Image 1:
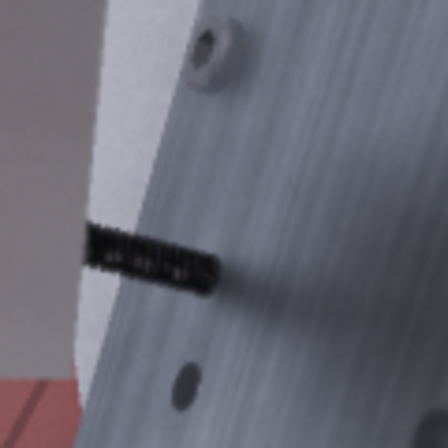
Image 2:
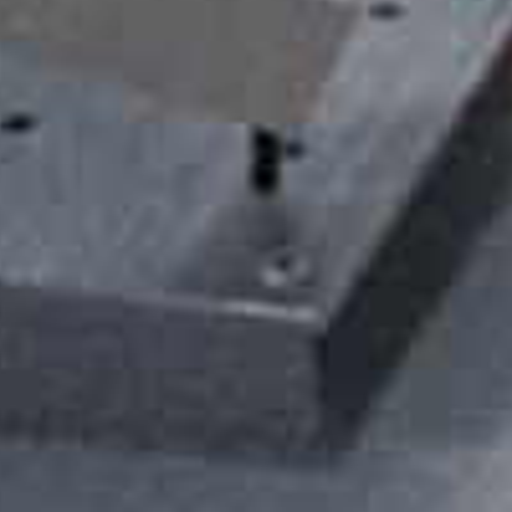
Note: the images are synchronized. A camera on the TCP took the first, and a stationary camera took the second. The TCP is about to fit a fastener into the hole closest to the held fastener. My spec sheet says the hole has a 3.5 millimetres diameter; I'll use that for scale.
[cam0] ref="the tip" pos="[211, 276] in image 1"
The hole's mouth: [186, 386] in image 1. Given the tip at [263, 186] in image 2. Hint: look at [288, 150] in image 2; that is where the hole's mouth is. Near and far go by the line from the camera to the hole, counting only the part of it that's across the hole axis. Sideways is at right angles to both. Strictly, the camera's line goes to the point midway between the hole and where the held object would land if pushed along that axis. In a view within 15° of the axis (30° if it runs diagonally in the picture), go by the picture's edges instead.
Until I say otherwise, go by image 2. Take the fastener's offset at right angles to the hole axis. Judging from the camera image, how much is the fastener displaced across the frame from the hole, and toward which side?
2.7 mm toward the left

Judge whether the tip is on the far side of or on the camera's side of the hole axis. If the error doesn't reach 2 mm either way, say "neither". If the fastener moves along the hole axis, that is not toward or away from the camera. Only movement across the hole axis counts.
Camera's side

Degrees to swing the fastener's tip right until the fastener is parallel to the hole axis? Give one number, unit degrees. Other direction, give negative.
+7

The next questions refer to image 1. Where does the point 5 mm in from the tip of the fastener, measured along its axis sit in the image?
[146, 259]

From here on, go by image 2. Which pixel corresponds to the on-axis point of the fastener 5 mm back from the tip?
[265, 139]

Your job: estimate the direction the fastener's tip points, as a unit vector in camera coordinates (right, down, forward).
[-0.08, 0.86, 0.50]

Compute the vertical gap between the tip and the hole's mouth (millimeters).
0.3 mm

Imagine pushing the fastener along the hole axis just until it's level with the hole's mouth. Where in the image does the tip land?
[264, 189]

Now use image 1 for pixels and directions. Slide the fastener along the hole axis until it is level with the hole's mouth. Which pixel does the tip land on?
[215, 278]
